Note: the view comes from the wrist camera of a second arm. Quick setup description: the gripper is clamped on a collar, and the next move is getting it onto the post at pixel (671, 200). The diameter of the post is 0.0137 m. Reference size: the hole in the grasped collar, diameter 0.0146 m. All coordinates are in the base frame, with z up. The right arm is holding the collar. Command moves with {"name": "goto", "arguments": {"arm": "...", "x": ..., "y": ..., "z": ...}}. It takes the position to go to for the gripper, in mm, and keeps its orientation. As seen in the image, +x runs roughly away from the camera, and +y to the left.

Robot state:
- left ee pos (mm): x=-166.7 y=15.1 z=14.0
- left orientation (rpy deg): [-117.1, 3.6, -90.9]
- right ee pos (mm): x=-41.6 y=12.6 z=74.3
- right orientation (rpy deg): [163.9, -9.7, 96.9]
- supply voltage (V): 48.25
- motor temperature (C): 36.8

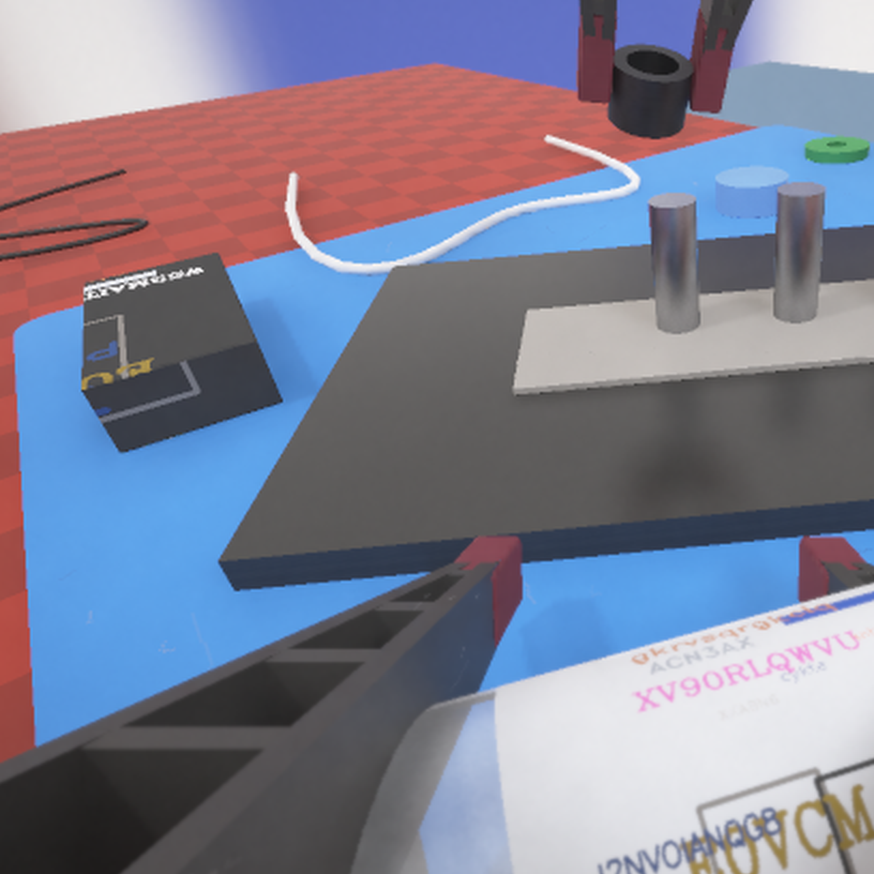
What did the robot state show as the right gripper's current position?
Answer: x=-41.6 y=12.6 z=74.3

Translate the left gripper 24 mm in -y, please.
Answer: {"name": "goto", "arguments": {"arm": "left", "x": -166.7, "y": -8.9, "z": 14.0}}
